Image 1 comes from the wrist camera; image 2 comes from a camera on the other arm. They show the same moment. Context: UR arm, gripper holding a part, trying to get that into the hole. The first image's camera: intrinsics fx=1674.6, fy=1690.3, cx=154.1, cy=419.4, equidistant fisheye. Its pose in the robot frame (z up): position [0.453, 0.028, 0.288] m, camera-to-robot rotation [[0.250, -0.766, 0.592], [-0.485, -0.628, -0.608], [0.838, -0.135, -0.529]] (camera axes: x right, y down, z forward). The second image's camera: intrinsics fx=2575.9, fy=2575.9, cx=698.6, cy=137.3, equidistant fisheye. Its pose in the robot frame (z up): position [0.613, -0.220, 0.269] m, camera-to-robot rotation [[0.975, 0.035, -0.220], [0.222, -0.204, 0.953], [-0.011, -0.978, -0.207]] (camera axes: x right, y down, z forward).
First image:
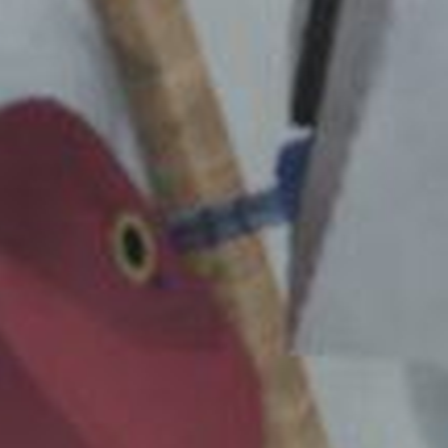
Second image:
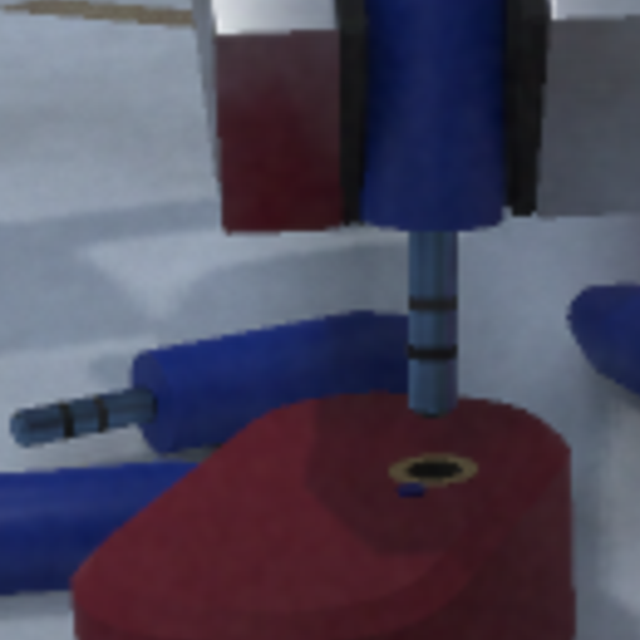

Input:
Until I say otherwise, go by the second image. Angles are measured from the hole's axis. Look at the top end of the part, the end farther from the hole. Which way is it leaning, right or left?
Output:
Right
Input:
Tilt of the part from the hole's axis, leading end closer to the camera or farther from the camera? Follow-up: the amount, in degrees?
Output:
closer, 4 deg
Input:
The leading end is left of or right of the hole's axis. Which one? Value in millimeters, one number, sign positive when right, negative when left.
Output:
0.0
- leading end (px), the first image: (173, 237)
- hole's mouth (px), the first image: (133, 247)
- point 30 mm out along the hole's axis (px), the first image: (434, 180)
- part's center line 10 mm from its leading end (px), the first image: (266, 208)
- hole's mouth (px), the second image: (433, 470)
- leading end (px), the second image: (432, 413)
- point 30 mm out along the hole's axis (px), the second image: (418, 57)
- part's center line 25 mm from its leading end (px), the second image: (434, 64)
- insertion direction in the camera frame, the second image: [0.01, 0.98, 0.21]
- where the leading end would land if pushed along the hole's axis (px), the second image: (434, 470)
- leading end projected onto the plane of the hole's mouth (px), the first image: (133, 247)
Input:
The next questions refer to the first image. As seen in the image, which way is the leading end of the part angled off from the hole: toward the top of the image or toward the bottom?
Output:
bottom
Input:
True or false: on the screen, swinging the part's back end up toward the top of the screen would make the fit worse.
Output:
True
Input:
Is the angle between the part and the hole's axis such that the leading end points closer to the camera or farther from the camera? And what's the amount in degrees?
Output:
farther, 2 deg
